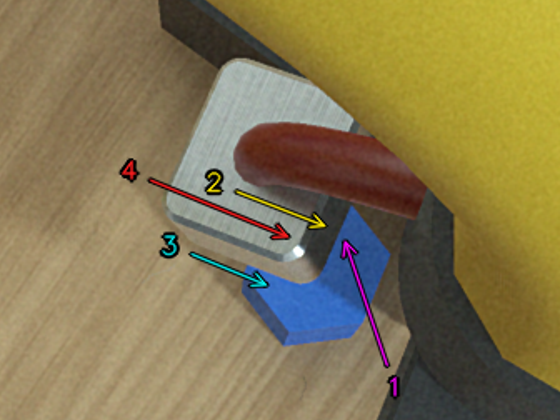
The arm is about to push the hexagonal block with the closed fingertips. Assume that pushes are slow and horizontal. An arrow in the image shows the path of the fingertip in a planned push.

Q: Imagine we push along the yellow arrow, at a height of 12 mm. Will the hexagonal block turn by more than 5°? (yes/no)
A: yes
